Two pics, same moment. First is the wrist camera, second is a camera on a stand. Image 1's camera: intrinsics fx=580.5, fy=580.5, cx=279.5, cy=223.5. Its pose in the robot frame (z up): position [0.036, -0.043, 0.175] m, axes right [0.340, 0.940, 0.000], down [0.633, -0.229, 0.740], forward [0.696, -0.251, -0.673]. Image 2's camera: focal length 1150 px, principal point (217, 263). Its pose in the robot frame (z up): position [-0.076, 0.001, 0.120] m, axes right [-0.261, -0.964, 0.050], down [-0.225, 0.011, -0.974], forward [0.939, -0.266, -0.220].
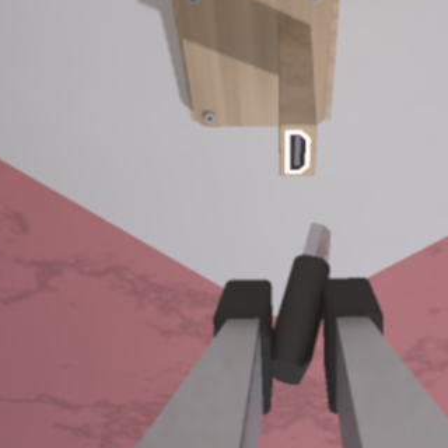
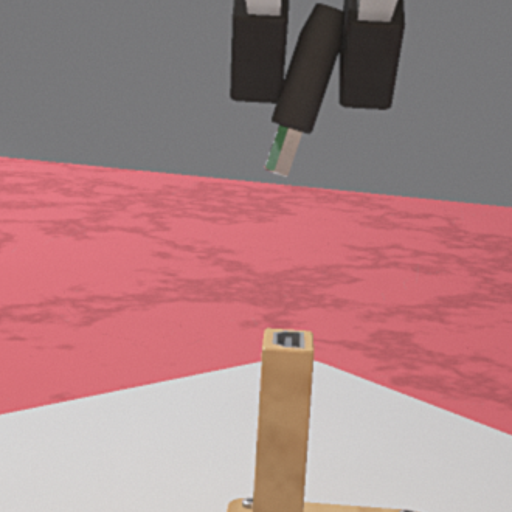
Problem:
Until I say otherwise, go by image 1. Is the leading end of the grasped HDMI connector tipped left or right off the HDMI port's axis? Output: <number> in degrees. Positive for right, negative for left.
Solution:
+15

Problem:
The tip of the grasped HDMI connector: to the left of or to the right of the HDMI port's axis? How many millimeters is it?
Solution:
4.9 mm right

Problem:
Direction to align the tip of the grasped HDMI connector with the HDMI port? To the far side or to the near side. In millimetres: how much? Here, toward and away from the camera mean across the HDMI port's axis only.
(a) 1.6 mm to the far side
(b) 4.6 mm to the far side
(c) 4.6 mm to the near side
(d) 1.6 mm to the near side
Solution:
b

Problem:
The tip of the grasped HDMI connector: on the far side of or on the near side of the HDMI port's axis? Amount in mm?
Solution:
4.6 mm to the near side

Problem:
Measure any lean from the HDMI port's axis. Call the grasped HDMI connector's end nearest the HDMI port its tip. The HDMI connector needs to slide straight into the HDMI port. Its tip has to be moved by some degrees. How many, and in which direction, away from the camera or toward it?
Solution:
2 degrees, away from the camera.

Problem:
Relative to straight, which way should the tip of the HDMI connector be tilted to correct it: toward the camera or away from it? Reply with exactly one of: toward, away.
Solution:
away
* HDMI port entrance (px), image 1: (297, 152)
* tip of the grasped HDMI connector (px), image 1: (321, 241)
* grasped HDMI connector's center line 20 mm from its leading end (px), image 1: (300, 317)
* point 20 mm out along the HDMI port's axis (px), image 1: (299, 209)
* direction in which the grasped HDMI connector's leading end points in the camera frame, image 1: [0.26, -0.79, 0.56]
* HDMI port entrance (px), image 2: (288, 339)
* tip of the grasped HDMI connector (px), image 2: (275, 172)
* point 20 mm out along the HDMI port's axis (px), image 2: (295, 241)
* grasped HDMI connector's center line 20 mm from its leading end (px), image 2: (308, 73)
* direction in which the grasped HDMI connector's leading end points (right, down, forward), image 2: [-0.31, 0.94, 0.12]
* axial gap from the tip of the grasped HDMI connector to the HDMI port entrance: 33.8 mm
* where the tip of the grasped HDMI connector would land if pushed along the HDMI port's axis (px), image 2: (264, 342)
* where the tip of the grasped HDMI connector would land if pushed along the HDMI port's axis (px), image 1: (315, 139)

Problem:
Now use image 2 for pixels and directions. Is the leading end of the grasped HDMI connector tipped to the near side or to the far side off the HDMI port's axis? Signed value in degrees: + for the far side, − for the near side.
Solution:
-2

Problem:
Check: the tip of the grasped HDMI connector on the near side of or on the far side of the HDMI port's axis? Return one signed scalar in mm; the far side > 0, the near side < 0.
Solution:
-4.9
